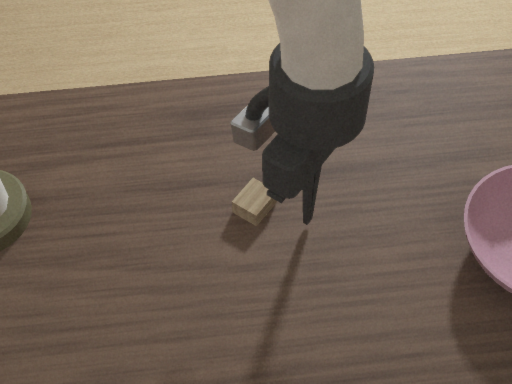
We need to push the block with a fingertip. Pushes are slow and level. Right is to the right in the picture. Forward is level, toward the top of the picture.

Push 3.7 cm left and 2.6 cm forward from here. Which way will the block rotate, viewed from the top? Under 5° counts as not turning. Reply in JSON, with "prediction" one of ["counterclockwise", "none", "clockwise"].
{"prediction": "counterclockwise"}
